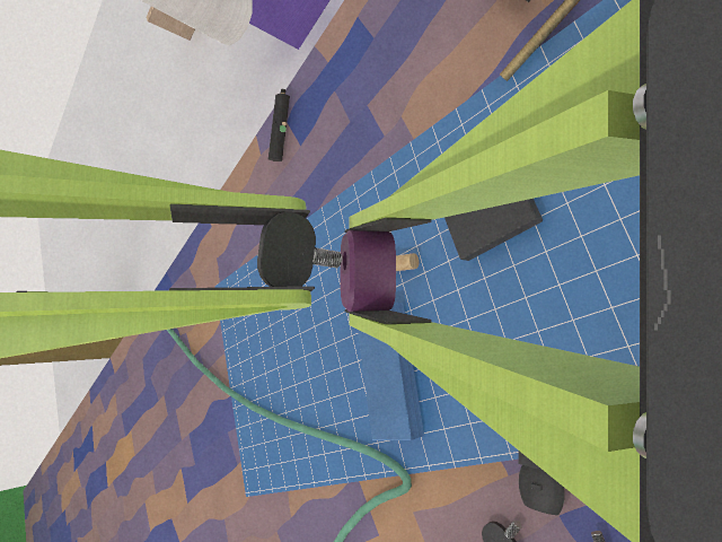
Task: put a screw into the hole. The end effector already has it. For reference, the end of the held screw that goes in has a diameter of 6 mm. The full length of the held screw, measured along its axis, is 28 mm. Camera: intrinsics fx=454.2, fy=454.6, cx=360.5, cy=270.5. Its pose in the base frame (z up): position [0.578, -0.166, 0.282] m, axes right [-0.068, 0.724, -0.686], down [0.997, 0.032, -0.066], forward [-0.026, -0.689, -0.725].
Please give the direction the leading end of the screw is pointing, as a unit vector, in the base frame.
[0.06, 0.26, -0.96]
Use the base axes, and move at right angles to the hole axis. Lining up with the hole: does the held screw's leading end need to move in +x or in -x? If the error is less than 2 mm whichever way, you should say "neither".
neither
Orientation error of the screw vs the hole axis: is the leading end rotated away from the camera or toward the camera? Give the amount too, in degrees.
Away, 17.3°
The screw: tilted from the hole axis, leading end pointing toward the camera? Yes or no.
No
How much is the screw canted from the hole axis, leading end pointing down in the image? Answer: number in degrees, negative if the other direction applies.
7.9
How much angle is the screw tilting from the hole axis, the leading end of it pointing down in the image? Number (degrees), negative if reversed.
7.9
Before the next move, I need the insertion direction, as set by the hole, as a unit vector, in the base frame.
[-0.07, 0.54, -0.84]
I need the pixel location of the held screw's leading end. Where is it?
(338, 259)
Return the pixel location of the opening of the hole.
(344, 260)
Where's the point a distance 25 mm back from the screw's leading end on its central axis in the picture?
(270, 248)
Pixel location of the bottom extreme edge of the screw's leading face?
(337, 268)
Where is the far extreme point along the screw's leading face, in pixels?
(334, 259)
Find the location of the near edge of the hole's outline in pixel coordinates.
(346, 260)
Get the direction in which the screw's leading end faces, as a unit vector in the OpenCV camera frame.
[0.85, 0.13, 0.52]
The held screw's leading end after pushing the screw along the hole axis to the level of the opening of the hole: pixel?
(345, 260)
